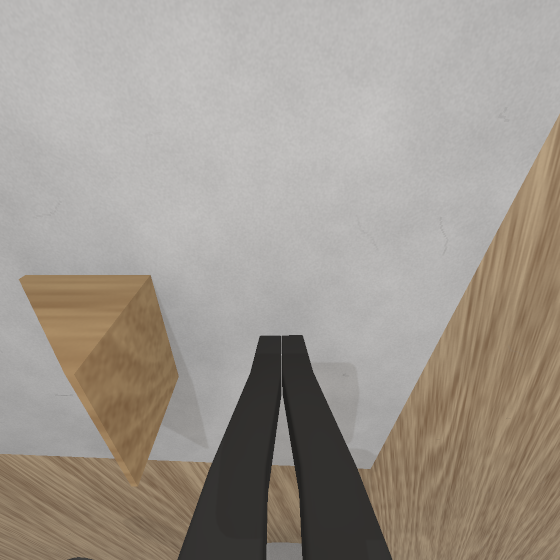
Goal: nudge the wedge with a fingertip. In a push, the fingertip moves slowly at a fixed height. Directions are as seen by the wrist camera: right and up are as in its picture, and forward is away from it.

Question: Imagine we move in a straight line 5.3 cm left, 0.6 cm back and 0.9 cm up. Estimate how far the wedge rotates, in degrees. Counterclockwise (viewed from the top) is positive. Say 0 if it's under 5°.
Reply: 16
